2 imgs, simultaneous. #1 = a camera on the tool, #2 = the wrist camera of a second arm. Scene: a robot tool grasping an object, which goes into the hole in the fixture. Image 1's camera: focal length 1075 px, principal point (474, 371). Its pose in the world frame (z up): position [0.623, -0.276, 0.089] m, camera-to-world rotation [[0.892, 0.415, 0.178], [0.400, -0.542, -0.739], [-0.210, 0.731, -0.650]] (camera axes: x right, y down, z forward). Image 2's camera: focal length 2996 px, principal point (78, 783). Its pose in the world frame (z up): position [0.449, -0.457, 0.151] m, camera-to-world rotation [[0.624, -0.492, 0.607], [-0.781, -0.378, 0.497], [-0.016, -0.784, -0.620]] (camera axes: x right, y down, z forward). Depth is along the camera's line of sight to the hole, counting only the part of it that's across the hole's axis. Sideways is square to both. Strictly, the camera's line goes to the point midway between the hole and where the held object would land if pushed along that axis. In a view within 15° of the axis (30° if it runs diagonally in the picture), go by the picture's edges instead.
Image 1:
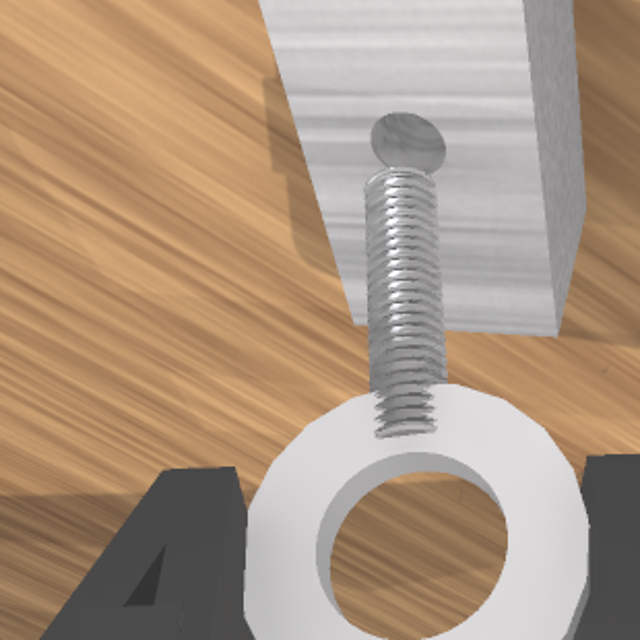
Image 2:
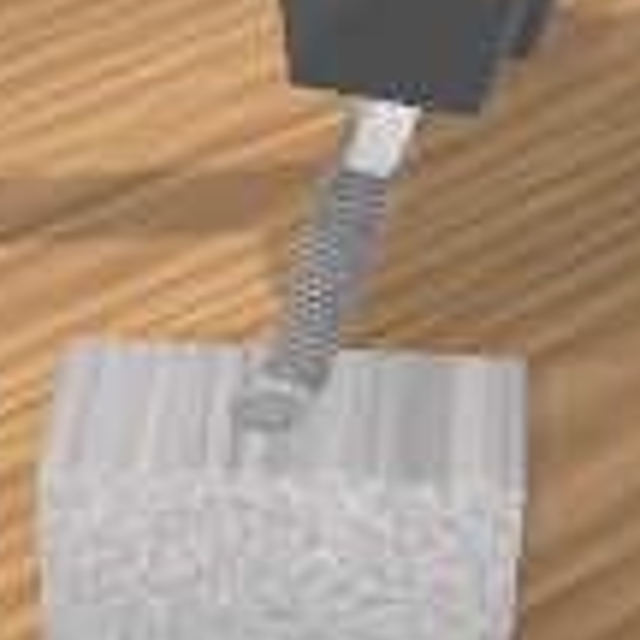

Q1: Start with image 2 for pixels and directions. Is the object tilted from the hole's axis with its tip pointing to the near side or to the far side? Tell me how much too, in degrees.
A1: 13 degrees to the near side
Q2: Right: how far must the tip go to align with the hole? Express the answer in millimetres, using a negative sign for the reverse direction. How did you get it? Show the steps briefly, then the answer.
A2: Tip at (290, 382), hole at (267, 412)
Gap along the axis ≈ 3.1 mm
Pushed straight in, it lands at (289, 414)
Its miss has a component of 22.6 px right
Scale that way ≈ 11.95 px/mm
Offset = 22.6 / 11.95 = 1.9 mm
Answer: -1.9
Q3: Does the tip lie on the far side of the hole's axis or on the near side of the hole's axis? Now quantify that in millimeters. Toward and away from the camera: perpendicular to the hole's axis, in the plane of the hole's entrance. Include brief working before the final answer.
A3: Image 2: tip at (290, 382), hole at (267, 412)
Image 1: tip at (400, 187), hole at (408, 145)
Let g be the gap along the axis, d the offset away from image 2's camera, and s the offset to the right in image 2
s ≈ 1.9 mm
In image 2 it looks 2.5 mm out along the axis: 0.85 g + 0.52 d = 2.5
In image 1 it looks 0.7 mm across the axis (right is positive): 0.85 d + 0.52 s = 0.7
Solving: g = 3.1 mm, d = -0.3 mm
Answer: 0.3 mm to the near side
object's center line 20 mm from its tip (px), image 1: (409, 408)
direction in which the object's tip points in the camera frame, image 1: [-0.07, -0.88, 0.47]
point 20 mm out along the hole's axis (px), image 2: (273, 196)
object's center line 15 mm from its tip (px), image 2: (349, 212)
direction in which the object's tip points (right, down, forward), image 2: [-0.28, 0.86, 0.42]
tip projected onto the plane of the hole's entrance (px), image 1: (409, 164)
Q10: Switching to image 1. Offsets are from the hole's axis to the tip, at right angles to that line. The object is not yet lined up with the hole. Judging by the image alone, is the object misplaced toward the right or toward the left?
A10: Toward the right
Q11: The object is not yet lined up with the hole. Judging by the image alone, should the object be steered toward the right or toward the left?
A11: Toward the left
